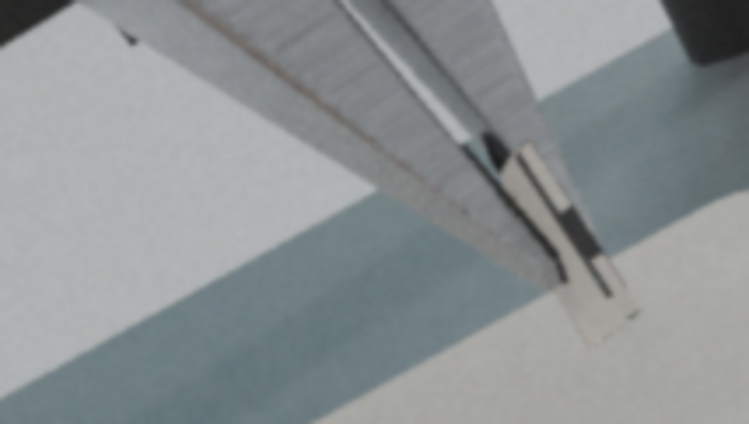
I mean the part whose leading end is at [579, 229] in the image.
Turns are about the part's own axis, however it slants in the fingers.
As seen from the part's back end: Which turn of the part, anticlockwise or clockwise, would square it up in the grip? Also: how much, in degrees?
0°

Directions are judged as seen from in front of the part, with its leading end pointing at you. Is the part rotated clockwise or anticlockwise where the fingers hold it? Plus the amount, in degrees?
0°
